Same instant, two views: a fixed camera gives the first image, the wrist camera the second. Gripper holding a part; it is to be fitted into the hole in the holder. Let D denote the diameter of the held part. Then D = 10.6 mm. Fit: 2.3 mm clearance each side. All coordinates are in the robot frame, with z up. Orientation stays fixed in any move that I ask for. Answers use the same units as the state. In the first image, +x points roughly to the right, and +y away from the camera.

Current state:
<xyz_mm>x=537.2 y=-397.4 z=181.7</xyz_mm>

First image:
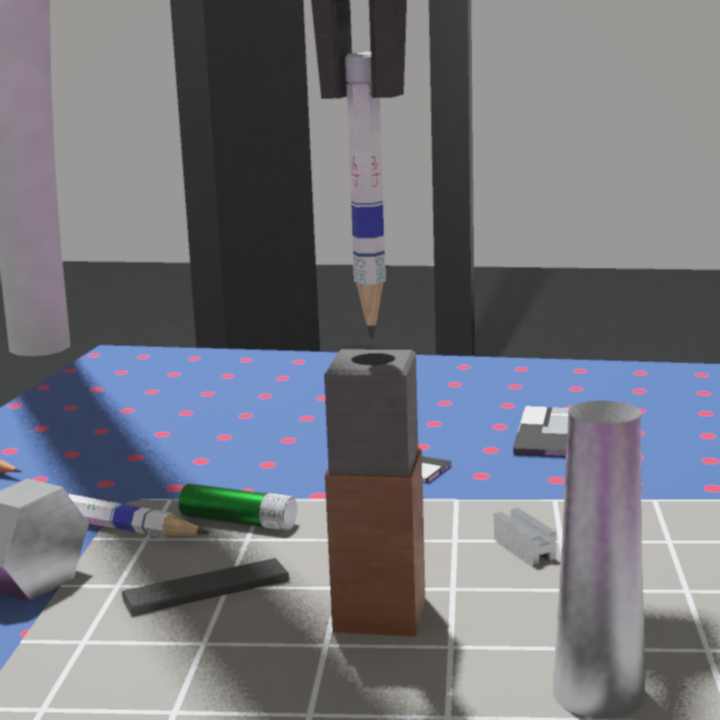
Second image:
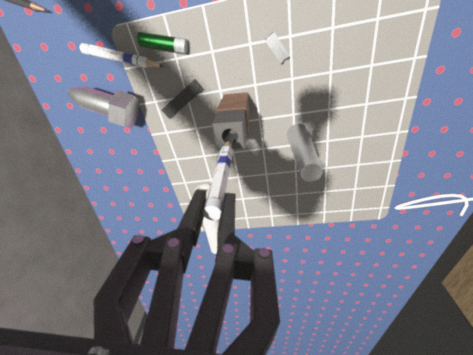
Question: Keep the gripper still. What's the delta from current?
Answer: x=0.0 y=0.0 z=0.0
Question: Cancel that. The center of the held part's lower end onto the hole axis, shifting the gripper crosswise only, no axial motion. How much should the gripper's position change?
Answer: x=0.3 y=0.9 z=0.0
